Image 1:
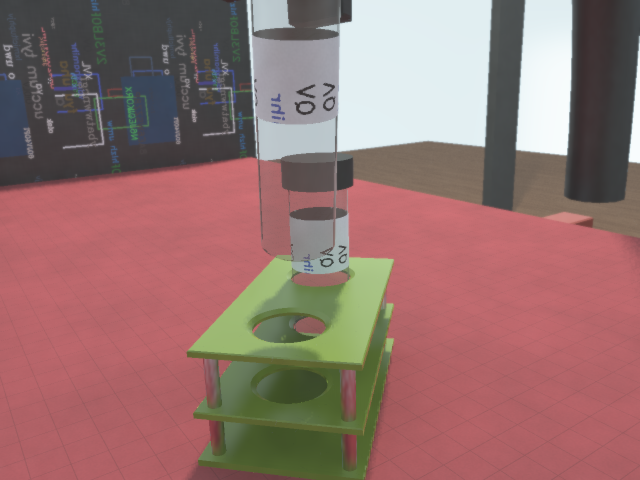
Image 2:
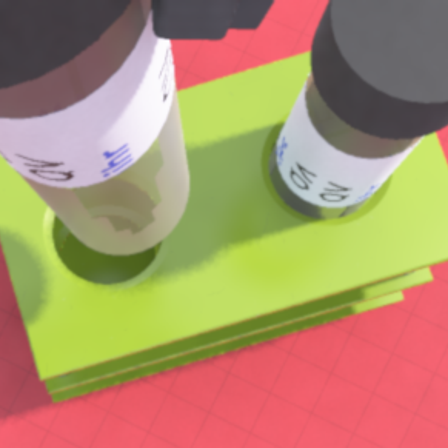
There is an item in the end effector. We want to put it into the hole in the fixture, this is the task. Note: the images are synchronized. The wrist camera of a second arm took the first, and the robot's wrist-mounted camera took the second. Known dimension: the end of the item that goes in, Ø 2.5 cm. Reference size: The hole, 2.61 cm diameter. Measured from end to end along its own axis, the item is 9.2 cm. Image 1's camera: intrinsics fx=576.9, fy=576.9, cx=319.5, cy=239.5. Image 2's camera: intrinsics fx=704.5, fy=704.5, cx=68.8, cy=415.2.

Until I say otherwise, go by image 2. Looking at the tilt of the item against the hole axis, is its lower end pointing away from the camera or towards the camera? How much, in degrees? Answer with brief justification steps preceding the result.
Lower end at (123, 190)
50 mm back along its center line: (67, 73)
If it were straight, that would be at (133, 14)
The difference has a component of 52.9 px towards the camera
At about 7.74 px/mm, that's 52.9 / 7.74 = 6.8 mm
Its back end leans asin(6.8 / 50) = 8° that way, so its lower end points away from the camera
So: 8 degrees away
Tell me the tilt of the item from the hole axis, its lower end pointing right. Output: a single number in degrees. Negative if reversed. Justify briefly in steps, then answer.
Lower end at (123, 190)
50 mm back along its center line: (67, 73)
If it were straight, that would be at (133, 14)
The difference has a component of 64.3 px left
At about 8.25 px/mm, that's 64.3 / 8.25 = 7.8 mm
Its back end leans asin(7.8 / 50) = 9° that way, so its lower end points right
So: 9
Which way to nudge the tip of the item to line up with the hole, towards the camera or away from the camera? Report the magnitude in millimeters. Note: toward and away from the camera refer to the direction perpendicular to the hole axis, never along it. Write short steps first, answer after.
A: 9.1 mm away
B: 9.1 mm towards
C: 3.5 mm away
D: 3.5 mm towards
Image 2: lower end at (123, 190), hole at (107, 228)
Image 1: lower end at (298, 245), hole at (289, 324)
Let g be the gap along the axis, d the offset away from image 2's camera, and s the offset to the right in image 2
s ≈ 3.1 mm
In image 2 it looks 7.0 mm out along the axis: 0.36 g + 0.93 d - 0.02 s = 7.0
In image 1 it looks 26.4 mm out along the axis: 0.91 g + 0.23 d + 0.34 s = 26.4
Solving: g = 28.7 mm, d = -3.5 mm
So: C
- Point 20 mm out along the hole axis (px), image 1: (286, 270)
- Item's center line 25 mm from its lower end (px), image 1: (297, 176)
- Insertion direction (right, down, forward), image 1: [0.03, 0.96, 0.28]
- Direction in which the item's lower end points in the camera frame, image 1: [-0.01, 0.88, 0.47]
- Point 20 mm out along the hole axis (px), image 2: (107, 192)
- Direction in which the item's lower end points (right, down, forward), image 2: [0.21, -0.03, 0.98]
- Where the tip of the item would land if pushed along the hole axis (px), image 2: (120, 242)
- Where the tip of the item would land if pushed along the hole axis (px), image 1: (301, 322)
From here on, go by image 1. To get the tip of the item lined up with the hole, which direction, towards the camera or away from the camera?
Towards
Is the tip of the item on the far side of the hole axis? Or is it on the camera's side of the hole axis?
Far side
